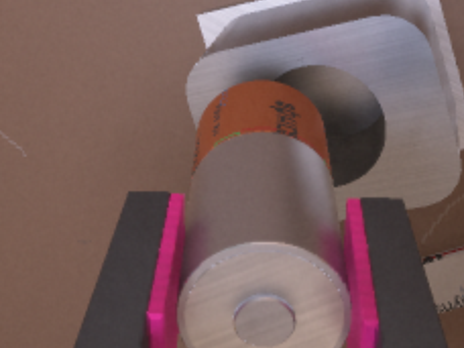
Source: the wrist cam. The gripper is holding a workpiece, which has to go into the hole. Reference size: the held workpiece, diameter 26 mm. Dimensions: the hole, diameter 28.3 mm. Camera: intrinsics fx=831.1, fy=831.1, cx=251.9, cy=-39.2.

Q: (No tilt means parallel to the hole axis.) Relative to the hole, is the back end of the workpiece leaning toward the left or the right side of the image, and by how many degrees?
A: Toward the right side, 13 degrees
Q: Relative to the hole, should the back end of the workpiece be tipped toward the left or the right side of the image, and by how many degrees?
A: Toward the left side, 13 degrees
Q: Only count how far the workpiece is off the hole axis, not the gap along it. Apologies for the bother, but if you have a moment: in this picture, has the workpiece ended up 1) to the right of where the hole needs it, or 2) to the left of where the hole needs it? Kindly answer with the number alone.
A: 2
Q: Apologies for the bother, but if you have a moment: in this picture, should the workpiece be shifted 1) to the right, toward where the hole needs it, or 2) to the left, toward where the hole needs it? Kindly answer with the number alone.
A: 1
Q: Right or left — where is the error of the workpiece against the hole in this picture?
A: Left
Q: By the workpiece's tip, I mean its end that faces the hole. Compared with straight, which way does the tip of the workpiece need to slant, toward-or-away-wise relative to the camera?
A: Away from the camera
